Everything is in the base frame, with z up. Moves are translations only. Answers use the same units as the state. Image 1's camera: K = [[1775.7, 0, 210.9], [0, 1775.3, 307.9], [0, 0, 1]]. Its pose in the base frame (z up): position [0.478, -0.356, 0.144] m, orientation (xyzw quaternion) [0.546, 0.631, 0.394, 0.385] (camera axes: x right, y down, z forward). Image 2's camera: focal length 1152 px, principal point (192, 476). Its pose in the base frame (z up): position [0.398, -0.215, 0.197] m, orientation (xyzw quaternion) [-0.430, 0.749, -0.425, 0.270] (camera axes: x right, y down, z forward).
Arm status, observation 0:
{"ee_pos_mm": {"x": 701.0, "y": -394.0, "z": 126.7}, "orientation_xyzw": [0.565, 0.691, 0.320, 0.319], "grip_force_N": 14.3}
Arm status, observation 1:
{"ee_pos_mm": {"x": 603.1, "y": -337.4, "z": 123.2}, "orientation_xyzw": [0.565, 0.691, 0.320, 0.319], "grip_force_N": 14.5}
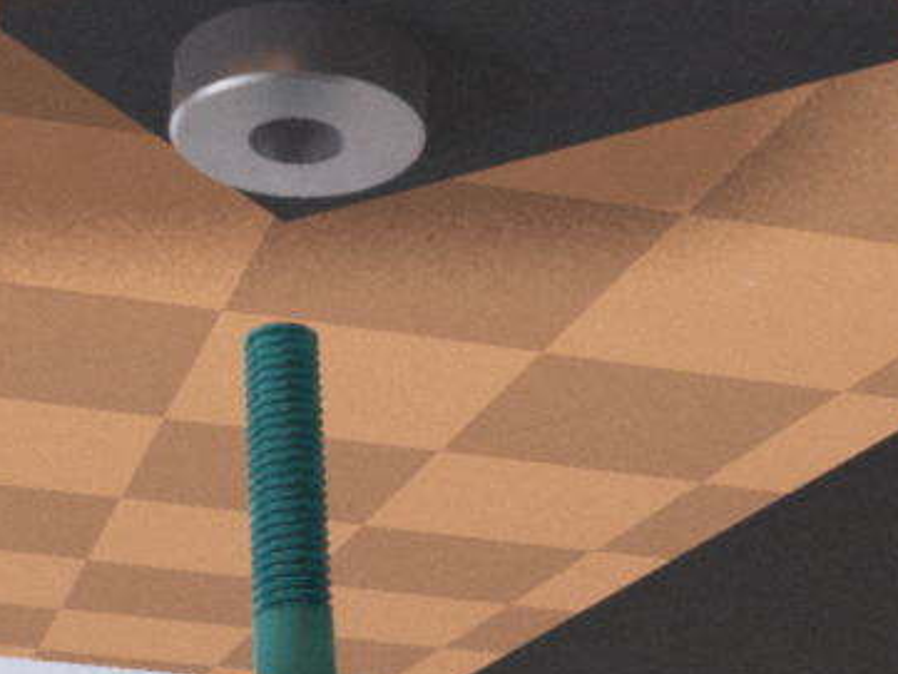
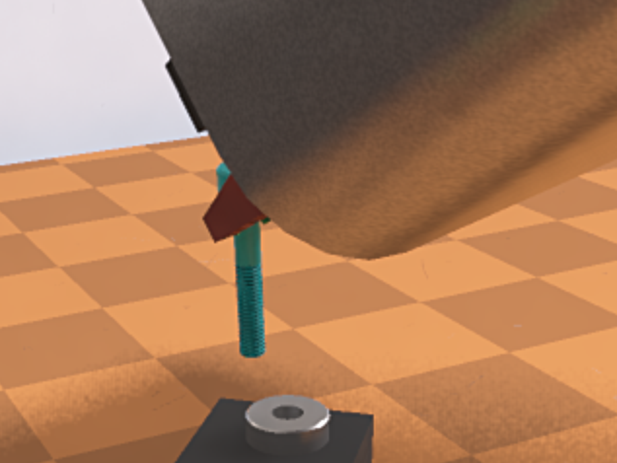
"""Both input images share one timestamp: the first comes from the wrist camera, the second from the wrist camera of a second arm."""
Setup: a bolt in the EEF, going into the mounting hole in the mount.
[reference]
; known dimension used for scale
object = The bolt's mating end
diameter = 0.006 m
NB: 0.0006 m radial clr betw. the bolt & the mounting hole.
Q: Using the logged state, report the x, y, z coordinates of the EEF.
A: {"x": 603.1, "y": -337.4, "z": 123.2}

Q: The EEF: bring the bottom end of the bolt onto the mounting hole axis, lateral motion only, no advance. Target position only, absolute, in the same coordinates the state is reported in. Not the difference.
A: {"x": 590.3, "y": -338.5, "z": 123.2}
